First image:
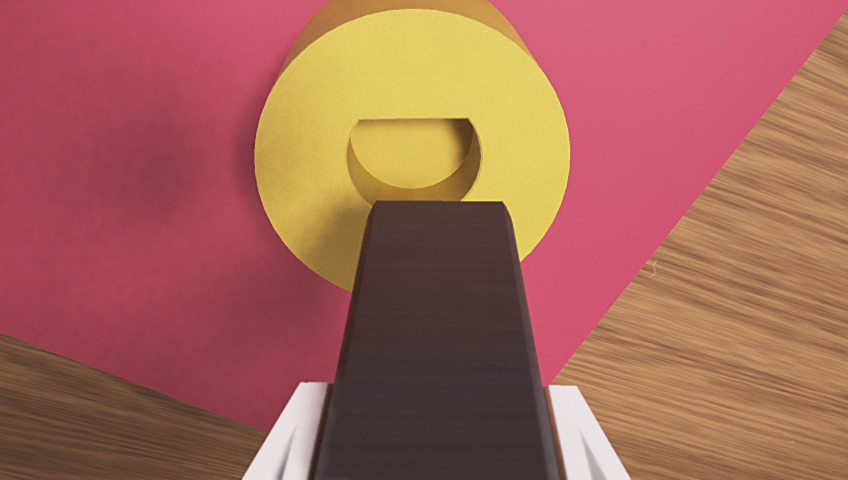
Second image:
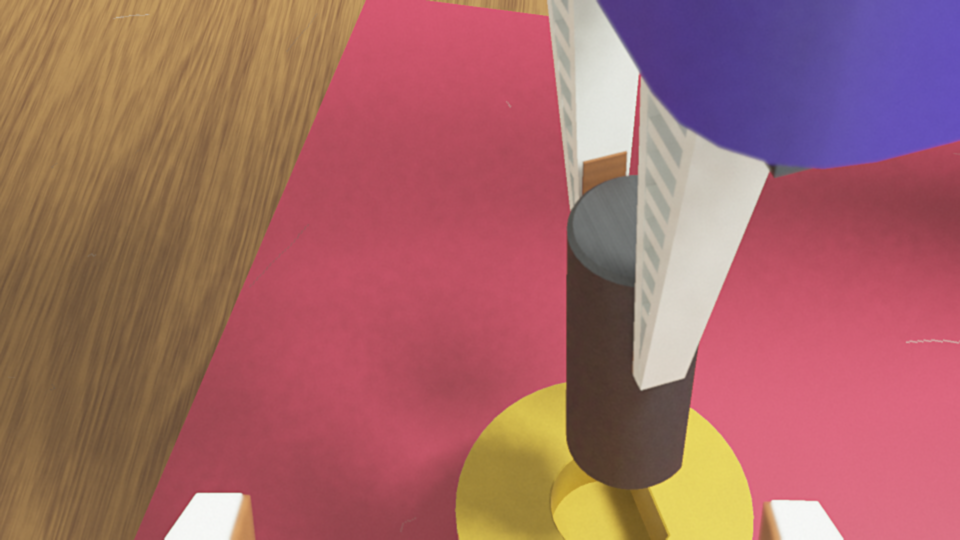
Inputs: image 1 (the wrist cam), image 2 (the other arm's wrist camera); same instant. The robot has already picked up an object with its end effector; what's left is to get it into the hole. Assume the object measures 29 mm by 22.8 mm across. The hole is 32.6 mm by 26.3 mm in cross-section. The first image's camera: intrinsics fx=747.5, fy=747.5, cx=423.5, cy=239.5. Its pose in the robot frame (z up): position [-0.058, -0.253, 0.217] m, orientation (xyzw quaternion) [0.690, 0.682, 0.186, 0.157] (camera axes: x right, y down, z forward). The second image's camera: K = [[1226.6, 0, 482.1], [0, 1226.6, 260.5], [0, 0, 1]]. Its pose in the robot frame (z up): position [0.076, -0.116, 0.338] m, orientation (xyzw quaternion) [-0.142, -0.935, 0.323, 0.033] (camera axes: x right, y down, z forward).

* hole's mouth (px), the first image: (413, 159)
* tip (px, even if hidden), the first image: (439, 236)
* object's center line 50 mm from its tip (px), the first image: (437, 408)
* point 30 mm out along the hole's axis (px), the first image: (418, 214)
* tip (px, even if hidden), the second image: (628, 437)
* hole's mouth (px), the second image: (613, 502)
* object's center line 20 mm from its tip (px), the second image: (632, 387)
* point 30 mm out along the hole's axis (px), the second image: (620, 444)
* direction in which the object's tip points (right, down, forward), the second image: [0.05, 0.66, 0.75]
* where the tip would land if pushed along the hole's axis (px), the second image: (618, 514)
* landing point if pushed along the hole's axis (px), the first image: (429, 159)

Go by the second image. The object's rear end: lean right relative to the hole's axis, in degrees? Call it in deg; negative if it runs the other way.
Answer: -2

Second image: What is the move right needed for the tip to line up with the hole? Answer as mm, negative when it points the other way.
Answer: -1.6

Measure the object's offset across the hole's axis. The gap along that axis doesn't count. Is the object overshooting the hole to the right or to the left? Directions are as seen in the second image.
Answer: right

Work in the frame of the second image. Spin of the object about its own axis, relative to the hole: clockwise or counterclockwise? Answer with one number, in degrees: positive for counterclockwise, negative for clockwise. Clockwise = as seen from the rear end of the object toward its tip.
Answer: 0

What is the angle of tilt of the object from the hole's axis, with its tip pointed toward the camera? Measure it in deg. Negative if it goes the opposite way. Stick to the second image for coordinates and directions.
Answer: +3

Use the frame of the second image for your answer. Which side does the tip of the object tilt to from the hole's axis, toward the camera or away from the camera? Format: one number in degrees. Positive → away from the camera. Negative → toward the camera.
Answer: -3

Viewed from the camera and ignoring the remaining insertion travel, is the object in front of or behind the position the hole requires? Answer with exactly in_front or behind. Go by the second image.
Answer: in_front

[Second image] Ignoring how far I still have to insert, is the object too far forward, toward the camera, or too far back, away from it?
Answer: It's too far forward.
